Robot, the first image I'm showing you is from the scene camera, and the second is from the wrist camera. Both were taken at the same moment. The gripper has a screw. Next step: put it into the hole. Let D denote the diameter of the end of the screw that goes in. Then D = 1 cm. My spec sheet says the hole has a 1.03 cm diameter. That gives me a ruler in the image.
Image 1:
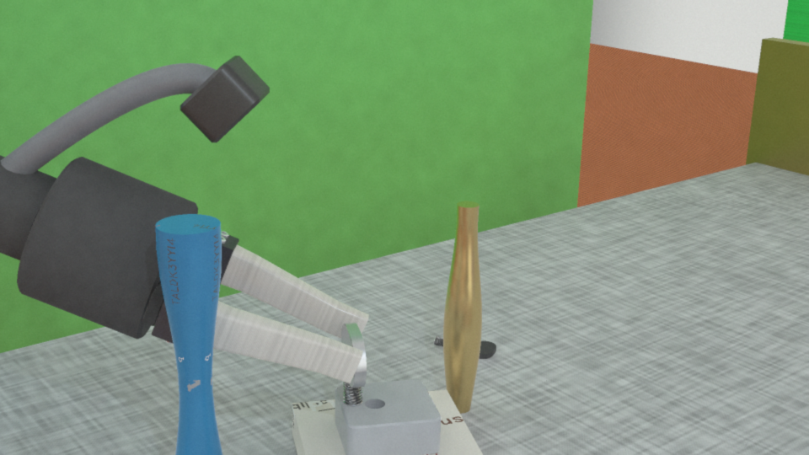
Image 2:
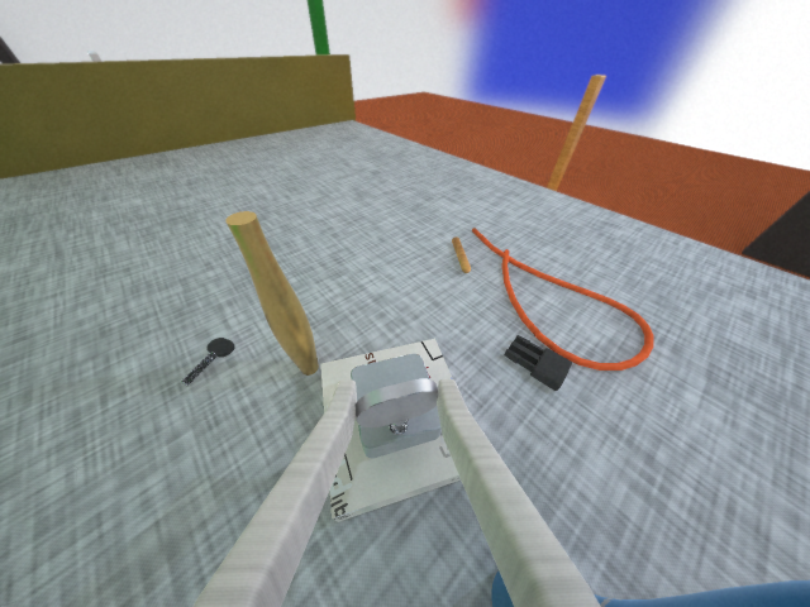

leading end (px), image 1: x=353, y=402
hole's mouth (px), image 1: x=374, y=403
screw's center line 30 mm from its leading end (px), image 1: x=353, y=347
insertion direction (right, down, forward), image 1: [-0.02, 0.95, 0.32]
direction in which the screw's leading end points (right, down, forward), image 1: [-0.02, 0.95, 0.32]
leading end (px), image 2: x=398, y=425
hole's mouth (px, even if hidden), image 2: x=399, y=404
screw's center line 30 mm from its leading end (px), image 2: x=398, y=400
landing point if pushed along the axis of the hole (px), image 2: x=398, y=425
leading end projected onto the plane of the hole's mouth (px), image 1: x=353, y=402
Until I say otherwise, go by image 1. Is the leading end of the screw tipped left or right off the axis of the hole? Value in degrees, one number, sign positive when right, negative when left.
0
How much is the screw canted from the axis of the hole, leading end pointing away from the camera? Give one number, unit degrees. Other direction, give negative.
0
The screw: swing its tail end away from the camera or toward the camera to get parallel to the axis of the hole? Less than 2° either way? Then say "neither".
neither
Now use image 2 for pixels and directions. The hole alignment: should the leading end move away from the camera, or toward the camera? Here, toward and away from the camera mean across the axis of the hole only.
away
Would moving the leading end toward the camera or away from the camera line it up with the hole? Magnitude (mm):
away, 11 mm
